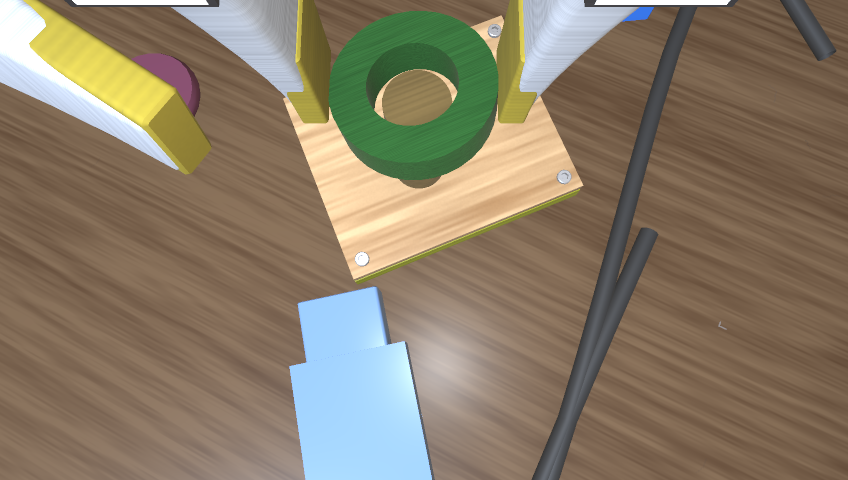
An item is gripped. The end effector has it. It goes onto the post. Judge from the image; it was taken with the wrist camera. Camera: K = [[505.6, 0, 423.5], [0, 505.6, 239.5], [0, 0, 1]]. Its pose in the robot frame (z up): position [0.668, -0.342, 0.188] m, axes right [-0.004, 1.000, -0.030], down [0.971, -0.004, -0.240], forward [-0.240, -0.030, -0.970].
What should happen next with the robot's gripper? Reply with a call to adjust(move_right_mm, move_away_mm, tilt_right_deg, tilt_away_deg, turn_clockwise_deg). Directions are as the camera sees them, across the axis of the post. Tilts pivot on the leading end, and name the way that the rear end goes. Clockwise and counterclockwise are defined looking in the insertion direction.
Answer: adjust(0.0, 2.6, 6, -6, 0)

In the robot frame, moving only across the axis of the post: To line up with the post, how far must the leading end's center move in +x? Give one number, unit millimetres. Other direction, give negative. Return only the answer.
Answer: -2.6

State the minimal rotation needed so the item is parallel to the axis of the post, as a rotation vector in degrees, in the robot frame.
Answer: [-6, 6, 0]

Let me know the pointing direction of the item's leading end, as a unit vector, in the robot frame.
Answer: [0.03, 0.07, -1.00]

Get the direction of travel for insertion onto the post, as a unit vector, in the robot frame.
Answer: [-0.07, -0.03, -1.00]
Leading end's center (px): (417, 107)
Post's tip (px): (417, 102)
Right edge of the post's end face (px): (452, 101)
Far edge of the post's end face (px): (416, 69)
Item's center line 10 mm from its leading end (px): (412, 85)
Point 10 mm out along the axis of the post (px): (416, 84)
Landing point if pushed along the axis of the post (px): (417, 111)
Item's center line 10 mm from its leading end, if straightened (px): (416, 89)
